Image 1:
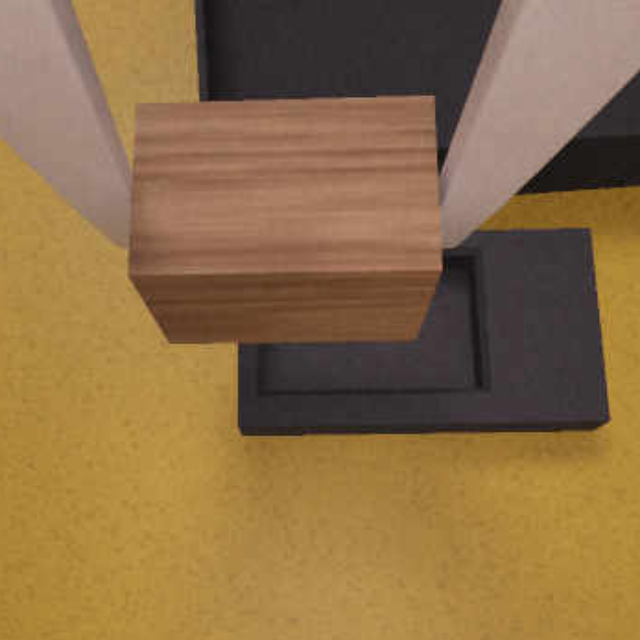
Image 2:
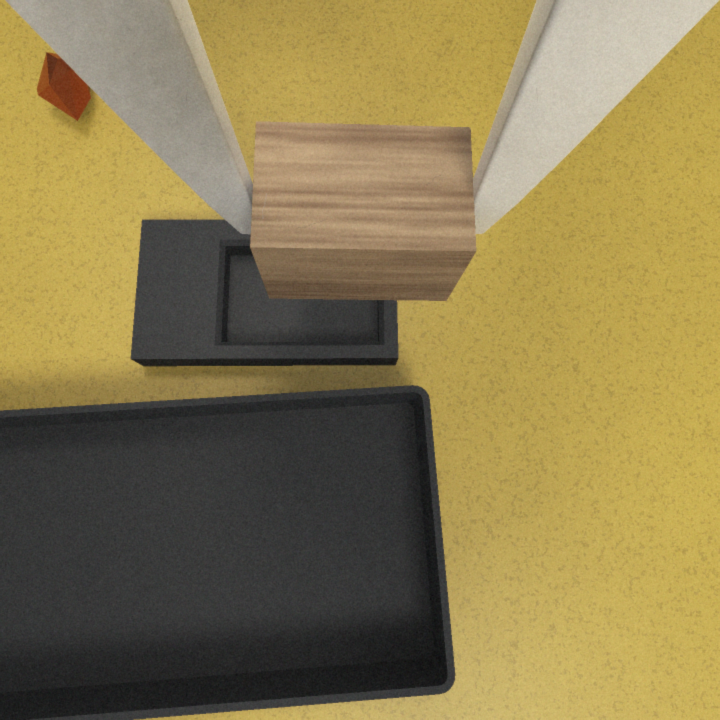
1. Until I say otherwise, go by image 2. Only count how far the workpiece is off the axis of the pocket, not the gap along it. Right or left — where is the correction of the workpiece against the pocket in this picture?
Left
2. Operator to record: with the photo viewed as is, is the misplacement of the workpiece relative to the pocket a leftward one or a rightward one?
Rightward
